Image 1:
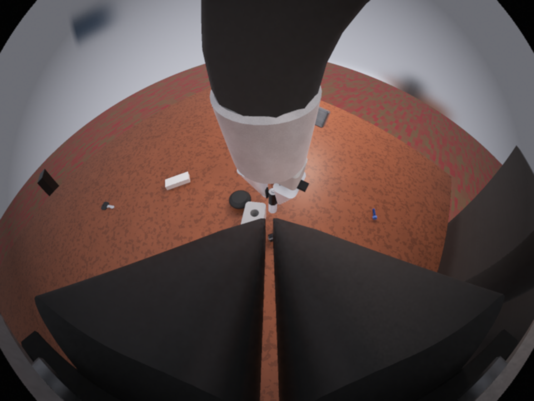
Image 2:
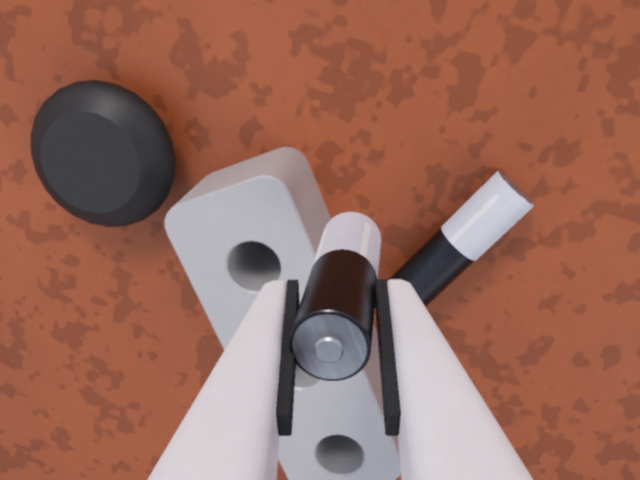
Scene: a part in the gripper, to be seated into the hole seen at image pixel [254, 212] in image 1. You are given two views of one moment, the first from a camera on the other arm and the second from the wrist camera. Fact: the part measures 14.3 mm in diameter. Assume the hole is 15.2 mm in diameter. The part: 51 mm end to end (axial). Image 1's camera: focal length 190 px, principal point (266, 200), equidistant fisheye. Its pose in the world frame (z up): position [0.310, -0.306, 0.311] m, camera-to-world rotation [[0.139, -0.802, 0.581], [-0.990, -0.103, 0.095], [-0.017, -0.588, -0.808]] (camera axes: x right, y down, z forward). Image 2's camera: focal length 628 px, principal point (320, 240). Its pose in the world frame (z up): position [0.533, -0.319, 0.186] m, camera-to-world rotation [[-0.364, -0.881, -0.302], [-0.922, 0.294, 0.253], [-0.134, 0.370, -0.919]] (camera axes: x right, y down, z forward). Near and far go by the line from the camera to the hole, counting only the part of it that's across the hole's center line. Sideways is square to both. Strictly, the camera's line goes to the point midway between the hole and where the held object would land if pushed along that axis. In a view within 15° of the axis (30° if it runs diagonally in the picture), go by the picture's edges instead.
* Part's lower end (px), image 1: (272, 209)
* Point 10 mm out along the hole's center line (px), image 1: (254, 209)
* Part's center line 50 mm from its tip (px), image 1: (273, 191)
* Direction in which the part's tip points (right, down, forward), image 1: [0.01, 0.58, 0.81]
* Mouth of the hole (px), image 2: (253, 267)
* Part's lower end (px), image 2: (351, 238)
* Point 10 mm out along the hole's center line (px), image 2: (244, 283)
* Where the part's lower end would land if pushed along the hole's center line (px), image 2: (355, 223)
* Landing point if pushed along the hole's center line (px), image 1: (272, 213)

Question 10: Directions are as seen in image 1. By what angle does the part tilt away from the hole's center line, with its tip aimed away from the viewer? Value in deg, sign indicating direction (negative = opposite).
1

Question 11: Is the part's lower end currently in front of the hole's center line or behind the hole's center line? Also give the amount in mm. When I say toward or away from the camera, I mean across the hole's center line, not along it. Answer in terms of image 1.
In front, 3 mm

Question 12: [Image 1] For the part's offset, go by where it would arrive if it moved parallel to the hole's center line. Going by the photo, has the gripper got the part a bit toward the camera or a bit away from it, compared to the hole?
A bit toward the camera, 3 mm.

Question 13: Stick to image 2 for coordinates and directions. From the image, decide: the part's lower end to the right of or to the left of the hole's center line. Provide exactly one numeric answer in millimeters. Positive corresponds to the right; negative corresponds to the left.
21
